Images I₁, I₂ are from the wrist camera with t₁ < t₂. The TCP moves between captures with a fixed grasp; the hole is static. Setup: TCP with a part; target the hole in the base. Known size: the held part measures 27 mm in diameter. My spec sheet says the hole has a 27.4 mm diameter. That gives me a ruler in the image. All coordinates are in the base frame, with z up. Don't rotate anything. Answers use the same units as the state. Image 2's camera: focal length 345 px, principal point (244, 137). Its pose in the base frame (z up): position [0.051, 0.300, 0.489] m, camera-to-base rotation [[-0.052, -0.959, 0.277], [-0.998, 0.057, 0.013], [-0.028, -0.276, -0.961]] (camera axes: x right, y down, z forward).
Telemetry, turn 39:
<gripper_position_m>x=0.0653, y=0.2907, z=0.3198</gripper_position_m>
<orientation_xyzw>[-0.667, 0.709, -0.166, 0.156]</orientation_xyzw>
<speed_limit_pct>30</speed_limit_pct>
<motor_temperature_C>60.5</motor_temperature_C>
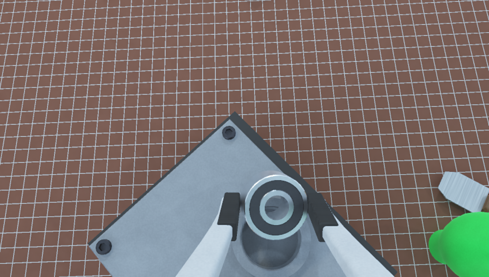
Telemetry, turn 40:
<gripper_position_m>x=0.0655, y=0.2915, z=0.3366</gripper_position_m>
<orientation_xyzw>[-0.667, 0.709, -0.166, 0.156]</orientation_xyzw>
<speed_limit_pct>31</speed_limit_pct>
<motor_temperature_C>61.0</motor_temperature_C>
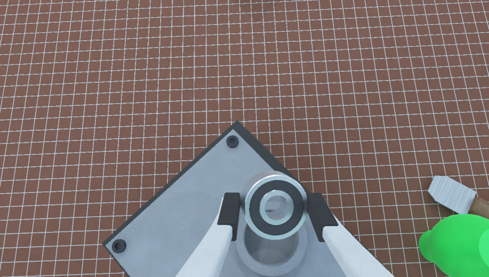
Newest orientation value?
[-0.667, 0.709, -0.166, 0.156]
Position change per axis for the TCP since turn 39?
x=0.0002, y=0.0008, z=0.0168
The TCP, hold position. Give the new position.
x=0.0655, y=0.2915, z=0.3366
